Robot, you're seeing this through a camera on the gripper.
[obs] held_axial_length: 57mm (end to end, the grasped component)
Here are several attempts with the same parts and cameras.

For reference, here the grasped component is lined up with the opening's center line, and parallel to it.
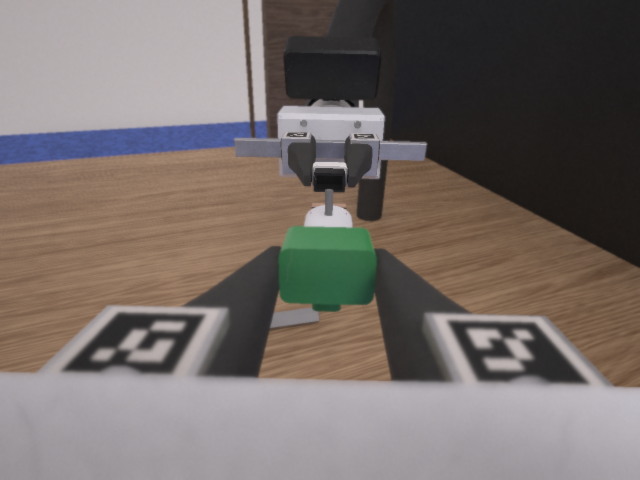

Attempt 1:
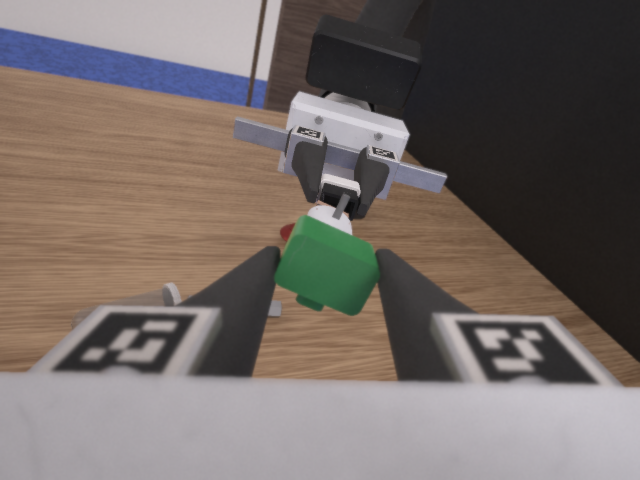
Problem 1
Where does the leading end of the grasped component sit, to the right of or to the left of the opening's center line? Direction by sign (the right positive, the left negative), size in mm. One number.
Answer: -3.1
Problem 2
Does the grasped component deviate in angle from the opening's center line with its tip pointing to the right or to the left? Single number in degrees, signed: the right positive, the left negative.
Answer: 0
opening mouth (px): x=338, y=206
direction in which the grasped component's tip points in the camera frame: [0.02, -0.34, 0.94]
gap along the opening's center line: 14.9 mm

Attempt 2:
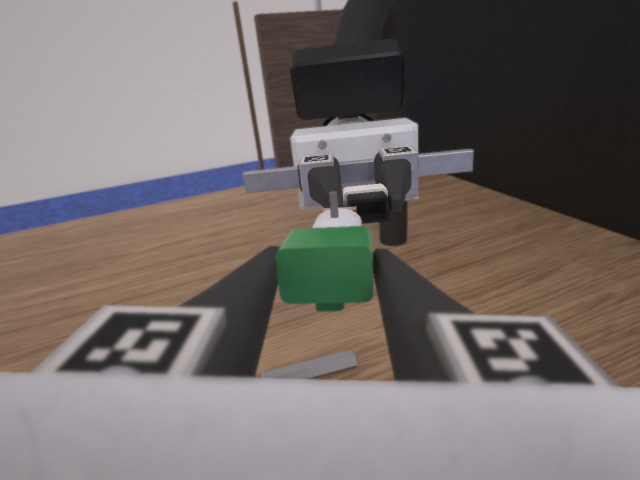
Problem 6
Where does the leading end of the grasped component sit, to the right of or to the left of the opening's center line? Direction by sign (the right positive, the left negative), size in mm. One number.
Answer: -10.5
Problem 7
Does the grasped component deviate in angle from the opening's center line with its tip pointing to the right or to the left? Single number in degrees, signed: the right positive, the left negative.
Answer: 5
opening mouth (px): x=368, y=211
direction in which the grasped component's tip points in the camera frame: [0.10, -0.32, 0.94]
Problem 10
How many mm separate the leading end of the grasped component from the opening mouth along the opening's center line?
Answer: Hard to tell from nearly end-on: probably 0 to 3 mm. A side view would settle it.

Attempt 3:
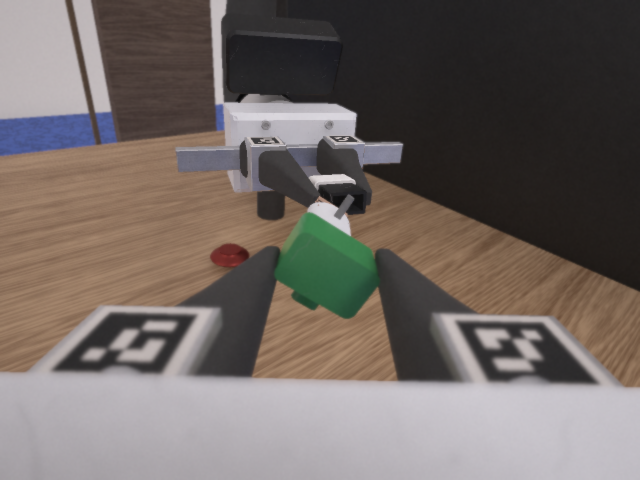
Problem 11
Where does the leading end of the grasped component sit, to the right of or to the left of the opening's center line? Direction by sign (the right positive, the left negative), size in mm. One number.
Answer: -9.0
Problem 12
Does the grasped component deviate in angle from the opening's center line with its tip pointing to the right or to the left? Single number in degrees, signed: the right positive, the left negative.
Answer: 20
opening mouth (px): x=348, y=203
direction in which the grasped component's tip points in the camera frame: [0.01, -0.36, 0.93]
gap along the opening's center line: 2.9 mm

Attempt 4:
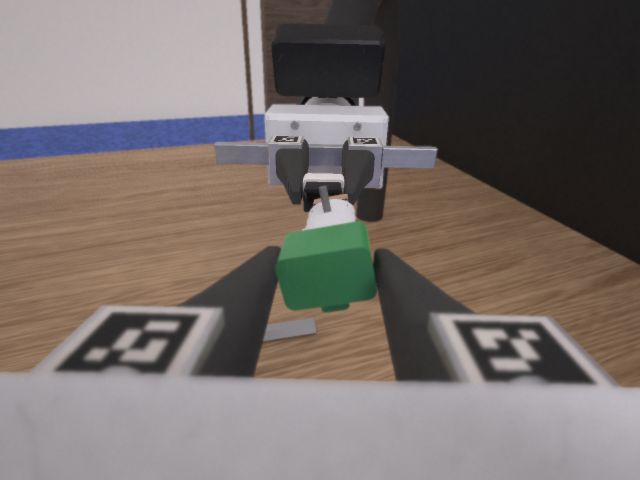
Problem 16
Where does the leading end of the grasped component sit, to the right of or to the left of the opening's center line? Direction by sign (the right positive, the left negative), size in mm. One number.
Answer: 3.7
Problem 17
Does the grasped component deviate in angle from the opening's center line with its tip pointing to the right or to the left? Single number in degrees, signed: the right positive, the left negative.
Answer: 1
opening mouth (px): x=322, y=201
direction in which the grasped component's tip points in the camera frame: [0.04, -0.41, 0.91]
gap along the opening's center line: 11.6 mm

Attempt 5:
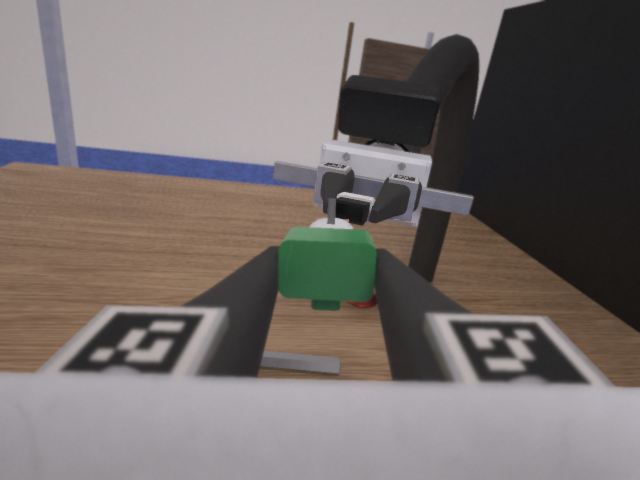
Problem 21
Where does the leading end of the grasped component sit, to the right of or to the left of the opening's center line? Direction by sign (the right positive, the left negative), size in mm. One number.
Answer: -1.5
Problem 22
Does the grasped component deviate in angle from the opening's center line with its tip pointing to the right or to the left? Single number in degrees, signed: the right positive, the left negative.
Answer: -10
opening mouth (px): x=348, y=212
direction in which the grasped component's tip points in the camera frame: [0.04, -0.23, 0.97]
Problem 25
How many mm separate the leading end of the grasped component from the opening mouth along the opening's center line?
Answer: Hard to tell from nearly end-on: probably 14 to 33 mm. A side view would settle it.

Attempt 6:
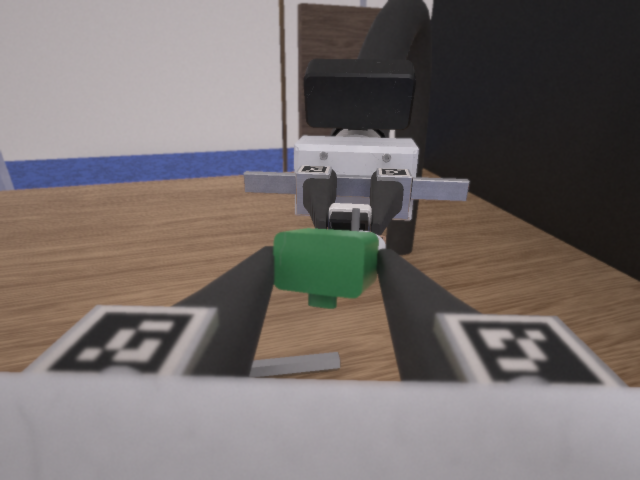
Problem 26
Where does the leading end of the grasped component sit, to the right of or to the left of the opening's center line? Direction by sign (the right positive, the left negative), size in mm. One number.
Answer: 8.7
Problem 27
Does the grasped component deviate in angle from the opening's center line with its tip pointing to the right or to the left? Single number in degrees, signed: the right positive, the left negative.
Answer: 14
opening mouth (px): x=348, y=231
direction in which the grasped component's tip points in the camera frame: [0.33, -0.09, 0.94]
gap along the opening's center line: 6.0 mm

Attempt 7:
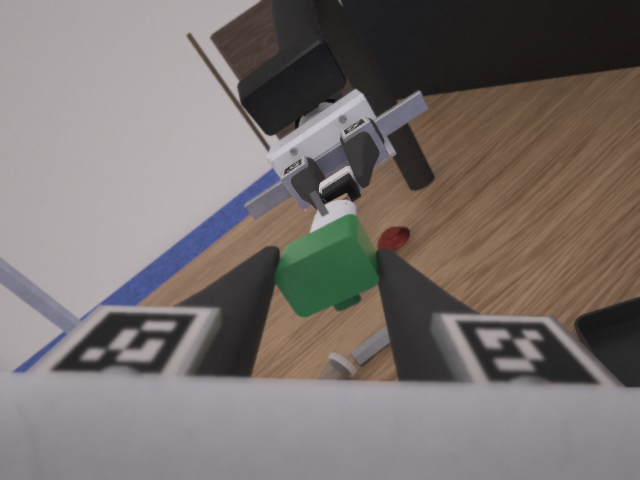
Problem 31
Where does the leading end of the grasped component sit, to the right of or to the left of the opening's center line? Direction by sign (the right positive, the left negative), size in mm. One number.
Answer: -2.4
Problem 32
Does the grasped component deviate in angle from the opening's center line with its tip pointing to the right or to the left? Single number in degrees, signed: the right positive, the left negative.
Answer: 3
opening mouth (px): x=341, y=196
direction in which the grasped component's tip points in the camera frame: [0.07, -0.39, 0.92]
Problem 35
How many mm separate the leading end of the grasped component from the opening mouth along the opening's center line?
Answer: Hard to tell from nearly end-on: probably 11 to 28 mm. A side view would settle it.
